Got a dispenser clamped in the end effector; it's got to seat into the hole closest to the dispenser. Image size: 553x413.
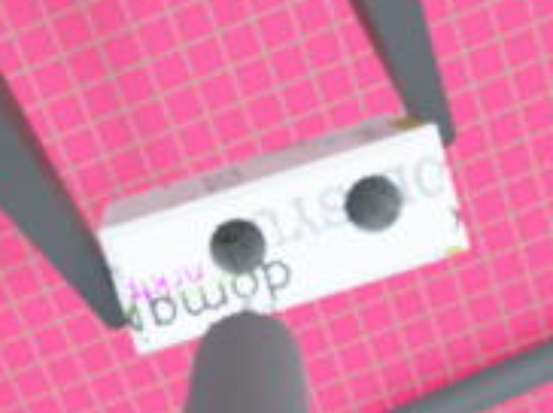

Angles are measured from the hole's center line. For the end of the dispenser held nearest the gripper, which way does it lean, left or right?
left
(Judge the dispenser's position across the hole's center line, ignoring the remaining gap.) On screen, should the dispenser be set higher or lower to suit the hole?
higher
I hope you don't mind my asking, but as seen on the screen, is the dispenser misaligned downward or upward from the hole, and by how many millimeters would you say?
Downward, 3.7 mm
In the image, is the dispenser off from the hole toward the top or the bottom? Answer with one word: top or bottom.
bottom
